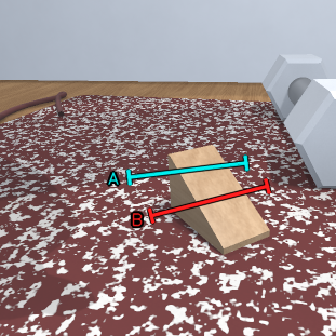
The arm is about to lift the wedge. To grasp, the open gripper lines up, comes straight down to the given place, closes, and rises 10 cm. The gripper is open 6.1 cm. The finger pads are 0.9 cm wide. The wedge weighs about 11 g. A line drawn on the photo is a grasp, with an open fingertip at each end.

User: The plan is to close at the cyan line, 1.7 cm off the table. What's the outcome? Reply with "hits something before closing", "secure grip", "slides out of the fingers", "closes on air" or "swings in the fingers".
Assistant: slides out of the fingers
